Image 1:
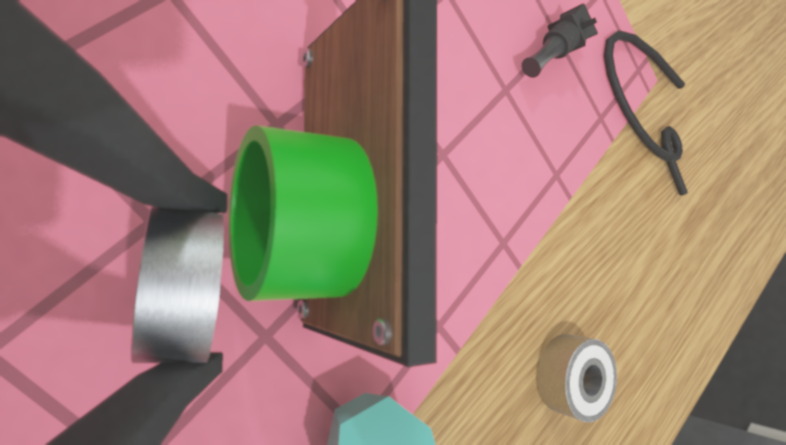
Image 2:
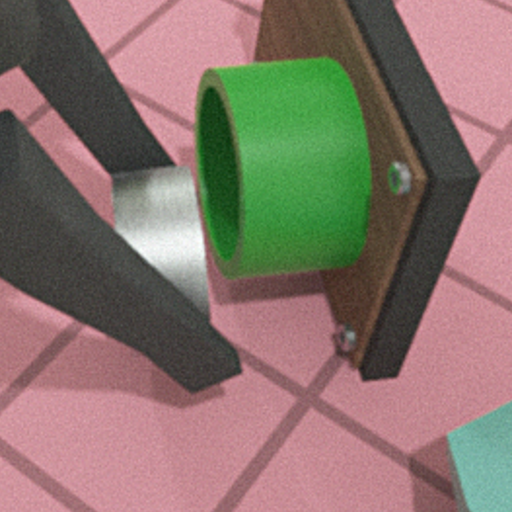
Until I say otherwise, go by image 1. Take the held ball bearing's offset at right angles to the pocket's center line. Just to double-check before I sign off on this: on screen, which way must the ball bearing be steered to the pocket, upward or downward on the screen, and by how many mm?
Upward, 20.6 mm

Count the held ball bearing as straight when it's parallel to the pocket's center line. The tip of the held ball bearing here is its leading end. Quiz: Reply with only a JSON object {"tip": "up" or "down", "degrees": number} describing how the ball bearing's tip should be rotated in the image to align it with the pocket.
{"tip": "up", "degrees": 4}

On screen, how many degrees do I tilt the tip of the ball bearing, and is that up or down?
4°, up

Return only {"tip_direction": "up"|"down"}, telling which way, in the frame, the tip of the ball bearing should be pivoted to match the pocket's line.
{"tip_direction": "up"}

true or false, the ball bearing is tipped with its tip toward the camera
true

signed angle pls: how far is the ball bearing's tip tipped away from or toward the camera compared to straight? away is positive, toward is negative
-7°

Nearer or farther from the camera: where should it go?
nearer

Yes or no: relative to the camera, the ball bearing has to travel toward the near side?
Yes
